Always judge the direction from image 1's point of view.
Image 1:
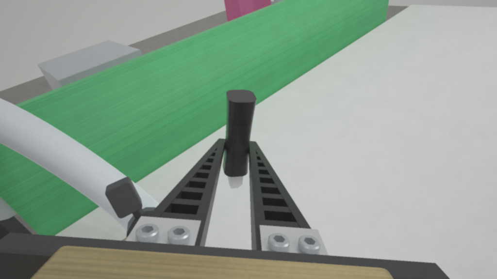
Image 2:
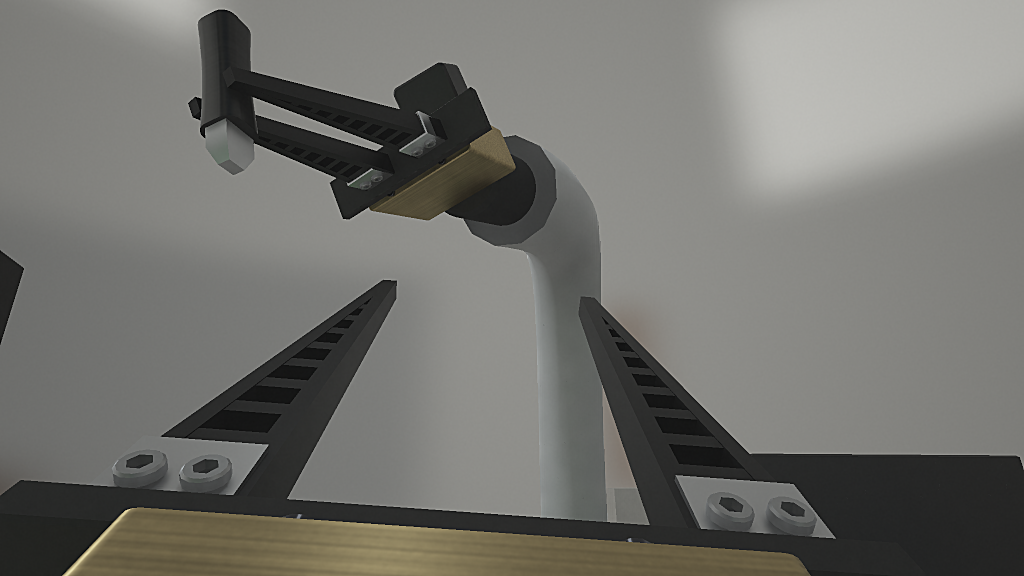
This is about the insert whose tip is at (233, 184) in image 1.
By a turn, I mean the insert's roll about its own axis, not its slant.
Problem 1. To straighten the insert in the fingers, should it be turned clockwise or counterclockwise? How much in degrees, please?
clockwise, 13.3 degrees
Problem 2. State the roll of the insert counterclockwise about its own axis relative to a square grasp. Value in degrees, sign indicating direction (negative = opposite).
13.3
